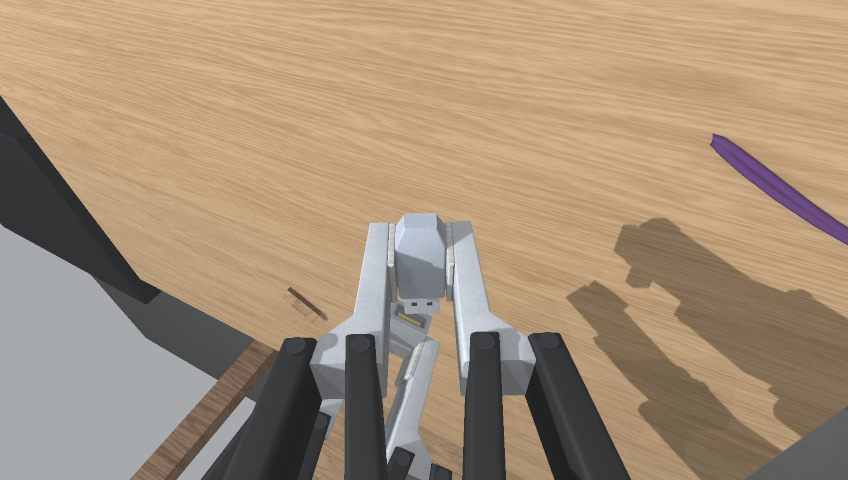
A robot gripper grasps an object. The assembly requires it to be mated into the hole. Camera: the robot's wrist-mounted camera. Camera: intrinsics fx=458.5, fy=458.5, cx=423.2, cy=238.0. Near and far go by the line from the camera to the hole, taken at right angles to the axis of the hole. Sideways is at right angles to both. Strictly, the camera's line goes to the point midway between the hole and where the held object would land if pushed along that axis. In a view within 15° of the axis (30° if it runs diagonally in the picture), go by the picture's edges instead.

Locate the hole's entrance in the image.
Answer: x=410, y=316
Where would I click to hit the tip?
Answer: x=422, y=308
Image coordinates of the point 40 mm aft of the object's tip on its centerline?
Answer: x=420, y=225
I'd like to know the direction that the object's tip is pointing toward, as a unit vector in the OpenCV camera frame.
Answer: [0.01, 0.71, 0.70]
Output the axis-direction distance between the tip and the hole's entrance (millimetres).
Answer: 14 mm
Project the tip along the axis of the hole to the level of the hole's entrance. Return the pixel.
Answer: x=406, y=327
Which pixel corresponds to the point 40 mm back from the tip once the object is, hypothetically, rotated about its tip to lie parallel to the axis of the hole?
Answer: x=478, y=241
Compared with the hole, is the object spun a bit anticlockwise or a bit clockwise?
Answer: anticlockwise
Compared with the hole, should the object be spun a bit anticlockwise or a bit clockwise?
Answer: clockwise
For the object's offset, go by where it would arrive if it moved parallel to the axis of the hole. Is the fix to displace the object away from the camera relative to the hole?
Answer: Yes
